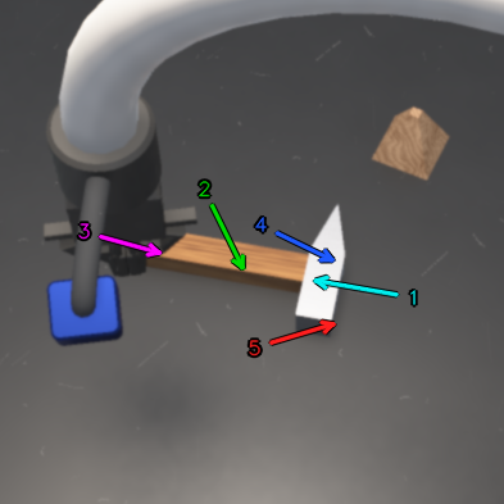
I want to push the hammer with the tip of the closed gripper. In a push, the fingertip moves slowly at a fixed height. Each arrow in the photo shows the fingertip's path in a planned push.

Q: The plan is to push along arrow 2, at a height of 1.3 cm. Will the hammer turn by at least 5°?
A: Yes
